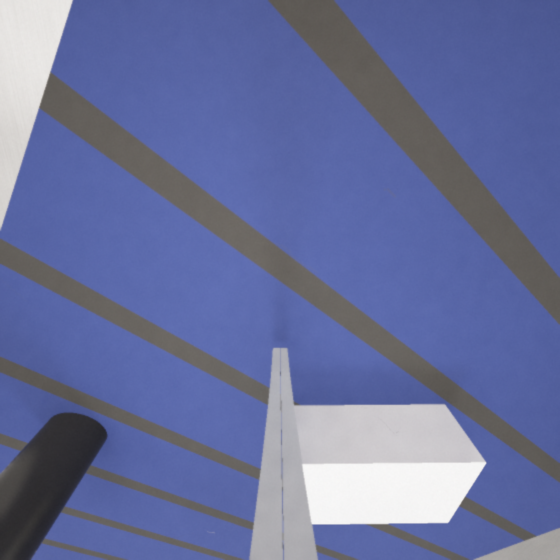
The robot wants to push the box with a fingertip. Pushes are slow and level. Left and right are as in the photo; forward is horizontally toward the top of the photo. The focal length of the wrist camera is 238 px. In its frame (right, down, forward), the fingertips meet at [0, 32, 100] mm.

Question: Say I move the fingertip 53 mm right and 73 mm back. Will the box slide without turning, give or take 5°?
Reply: Yes

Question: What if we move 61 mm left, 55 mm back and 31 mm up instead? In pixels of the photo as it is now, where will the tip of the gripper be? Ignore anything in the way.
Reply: [127, 518]

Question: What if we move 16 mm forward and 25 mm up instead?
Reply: [281, 374]

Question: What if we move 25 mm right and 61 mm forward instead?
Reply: [359, 205]

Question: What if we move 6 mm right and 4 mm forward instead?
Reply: [293, 348]

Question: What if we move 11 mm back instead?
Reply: [280, 374]
